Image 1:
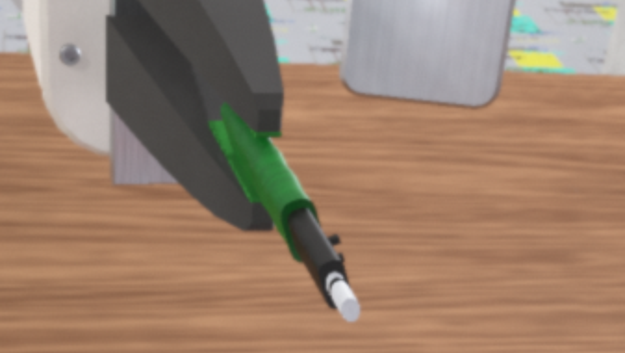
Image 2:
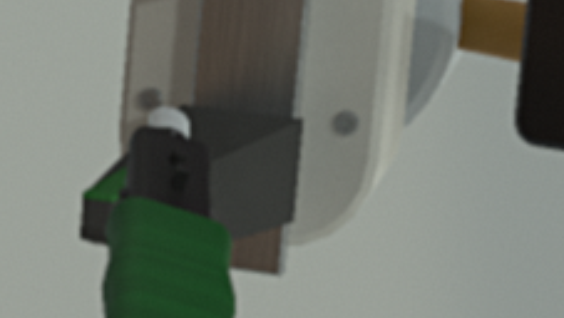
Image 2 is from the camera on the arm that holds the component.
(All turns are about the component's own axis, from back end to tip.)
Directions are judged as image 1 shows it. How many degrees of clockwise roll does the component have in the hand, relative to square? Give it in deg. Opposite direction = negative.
-20
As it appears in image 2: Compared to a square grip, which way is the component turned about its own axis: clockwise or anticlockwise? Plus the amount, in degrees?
clockwise, 20°
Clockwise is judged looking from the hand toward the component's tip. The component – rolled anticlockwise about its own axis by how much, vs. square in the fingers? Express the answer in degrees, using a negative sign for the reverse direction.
-20
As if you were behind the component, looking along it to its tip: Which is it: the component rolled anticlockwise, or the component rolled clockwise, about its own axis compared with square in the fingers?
clockwise
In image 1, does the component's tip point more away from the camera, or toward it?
toward
